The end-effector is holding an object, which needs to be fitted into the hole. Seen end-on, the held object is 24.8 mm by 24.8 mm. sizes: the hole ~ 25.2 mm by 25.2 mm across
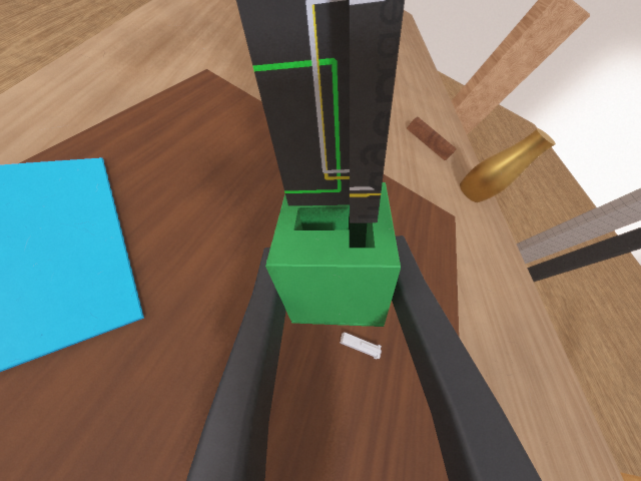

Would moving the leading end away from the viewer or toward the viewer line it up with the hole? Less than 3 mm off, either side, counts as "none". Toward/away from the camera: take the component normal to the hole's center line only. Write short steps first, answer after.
Leading end at (331, 193), hole at (333, 218)
Gap along the axis ≈ 10.2 mm
Pushed straight in, it lands at (333, 217)
Its miss has a component of 0.2 px away from the viewer
Scale that way ≈ 2.11 px/mm
Offset = 0.2 / 2.11 = 0.1 mm
=> none
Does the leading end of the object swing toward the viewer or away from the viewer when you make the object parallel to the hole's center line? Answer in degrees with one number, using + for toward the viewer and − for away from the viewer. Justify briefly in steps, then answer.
If it were straight, the object would be seen about 51° from end-on
It's seen about 51° from end-on
Its rear end leans 51 - 51 = 0°
=> 0
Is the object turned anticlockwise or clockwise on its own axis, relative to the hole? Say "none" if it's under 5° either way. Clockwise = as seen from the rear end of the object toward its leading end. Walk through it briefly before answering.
Across its leading end, its midline runs from (291, 194) to (373, 192)
Matched to the hole, that would run from (291, 194) to (373, 192)
So it's rolled about 0°
=> none
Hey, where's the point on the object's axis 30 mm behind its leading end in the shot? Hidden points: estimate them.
(323, 78)
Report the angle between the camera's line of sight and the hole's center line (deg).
46°
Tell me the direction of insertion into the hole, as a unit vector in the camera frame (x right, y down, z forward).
[0.09, 0.67, 0.74]
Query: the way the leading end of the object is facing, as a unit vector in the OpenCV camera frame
[0.09, 0.67, 0.74]
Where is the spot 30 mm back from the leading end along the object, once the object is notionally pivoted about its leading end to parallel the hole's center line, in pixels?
(323, 78)
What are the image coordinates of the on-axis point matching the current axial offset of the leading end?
(331, 193)
